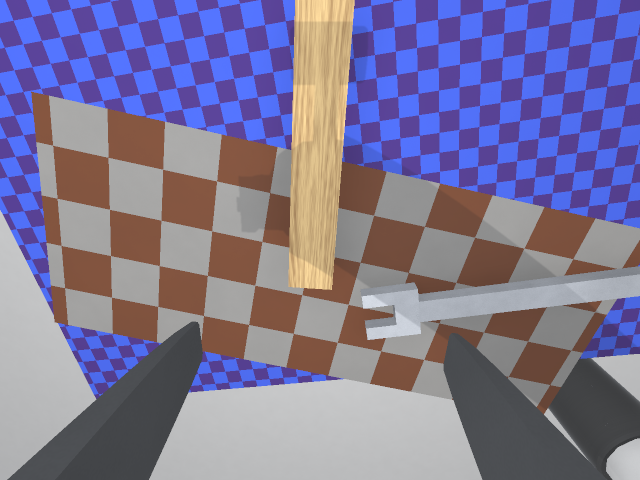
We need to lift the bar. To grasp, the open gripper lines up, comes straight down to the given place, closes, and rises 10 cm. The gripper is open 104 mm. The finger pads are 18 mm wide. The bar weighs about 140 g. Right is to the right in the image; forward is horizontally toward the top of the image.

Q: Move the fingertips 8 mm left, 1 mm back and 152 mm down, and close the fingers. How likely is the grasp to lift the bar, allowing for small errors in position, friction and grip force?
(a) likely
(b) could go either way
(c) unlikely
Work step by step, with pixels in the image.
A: Open fingertips: (259, 229) and (376, 234)
Their height above the table: 7 mm
Way in: clear.
The fingers overlap it by 23 mm from their tips.
Width at the pads: 37 mm
Once gripped, the pads press on it head-on.
Weight: about 140 g
Center of mass: (317, 161), 62 mm horizontally from the middle of where it's gripped
The pads can hold that.
Answer: a
